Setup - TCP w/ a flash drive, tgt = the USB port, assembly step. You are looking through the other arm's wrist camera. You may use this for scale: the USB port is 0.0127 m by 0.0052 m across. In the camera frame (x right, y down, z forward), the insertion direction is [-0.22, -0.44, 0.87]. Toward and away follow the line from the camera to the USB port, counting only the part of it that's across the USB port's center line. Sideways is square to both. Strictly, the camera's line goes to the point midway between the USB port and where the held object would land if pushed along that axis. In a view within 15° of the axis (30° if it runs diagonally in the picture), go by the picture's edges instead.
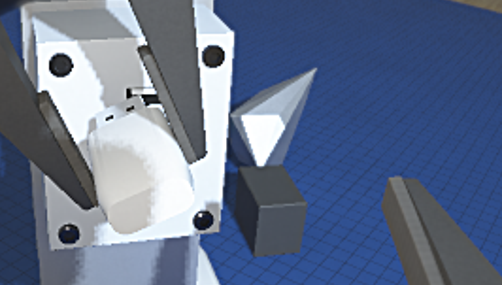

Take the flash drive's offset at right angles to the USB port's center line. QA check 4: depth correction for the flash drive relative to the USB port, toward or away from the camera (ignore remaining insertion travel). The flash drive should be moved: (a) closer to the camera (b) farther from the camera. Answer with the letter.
b

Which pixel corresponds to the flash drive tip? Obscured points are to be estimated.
[120, 111]

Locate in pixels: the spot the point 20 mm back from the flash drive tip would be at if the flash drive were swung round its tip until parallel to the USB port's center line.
[136, 149]

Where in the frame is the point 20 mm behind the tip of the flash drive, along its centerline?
[132, 149]

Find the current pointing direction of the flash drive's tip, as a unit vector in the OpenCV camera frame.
[-0.18, -0.44, 0.88]

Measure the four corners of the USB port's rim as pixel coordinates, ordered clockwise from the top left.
[126, 87], [176, 84], [175, 103], [126, 106]

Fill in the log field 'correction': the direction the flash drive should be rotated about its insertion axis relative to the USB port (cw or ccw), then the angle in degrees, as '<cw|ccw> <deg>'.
cw 23

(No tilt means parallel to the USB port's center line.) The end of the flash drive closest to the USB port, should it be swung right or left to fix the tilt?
It should be swung left.

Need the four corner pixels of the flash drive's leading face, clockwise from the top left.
[94, 113], [140, 93], [147, 108], [101, 128]

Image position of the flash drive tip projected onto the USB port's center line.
[157, 108]

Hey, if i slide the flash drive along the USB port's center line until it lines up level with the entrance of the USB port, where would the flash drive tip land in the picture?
[115, 98]

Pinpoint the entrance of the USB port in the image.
[151, 95]
